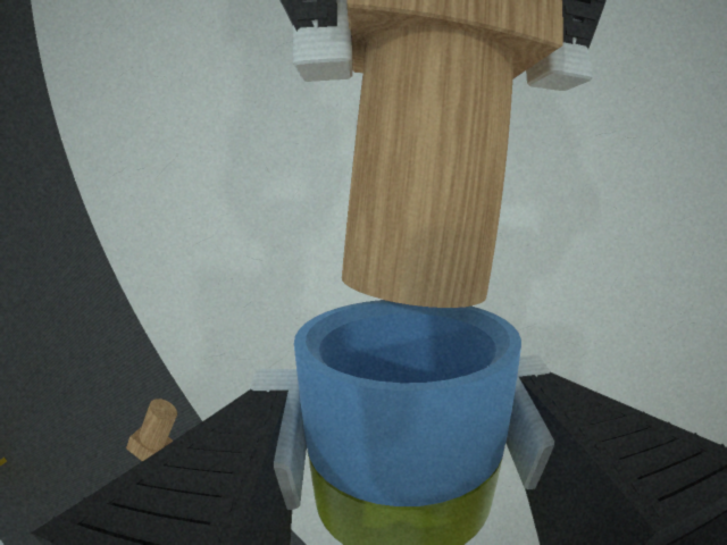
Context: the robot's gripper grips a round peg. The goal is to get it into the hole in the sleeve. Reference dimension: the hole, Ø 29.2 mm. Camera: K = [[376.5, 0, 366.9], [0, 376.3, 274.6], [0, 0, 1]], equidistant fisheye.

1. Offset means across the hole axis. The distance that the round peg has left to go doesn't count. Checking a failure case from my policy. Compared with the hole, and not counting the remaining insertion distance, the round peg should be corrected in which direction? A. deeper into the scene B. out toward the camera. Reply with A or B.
B

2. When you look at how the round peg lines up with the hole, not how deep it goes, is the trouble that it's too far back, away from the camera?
Yes

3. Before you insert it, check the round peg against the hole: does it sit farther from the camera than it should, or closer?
Farther

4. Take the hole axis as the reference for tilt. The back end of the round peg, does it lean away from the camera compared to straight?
Yes

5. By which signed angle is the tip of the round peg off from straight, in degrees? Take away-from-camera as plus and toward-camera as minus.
-1.8°

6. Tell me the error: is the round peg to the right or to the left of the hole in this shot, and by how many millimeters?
To the right, 1.1 millimeters

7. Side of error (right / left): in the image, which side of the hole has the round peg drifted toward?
Right

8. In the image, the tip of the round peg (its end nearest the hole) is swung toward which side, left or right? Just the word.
left

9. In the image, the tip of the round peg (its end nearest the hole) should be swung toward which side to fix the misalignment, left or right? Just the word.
right
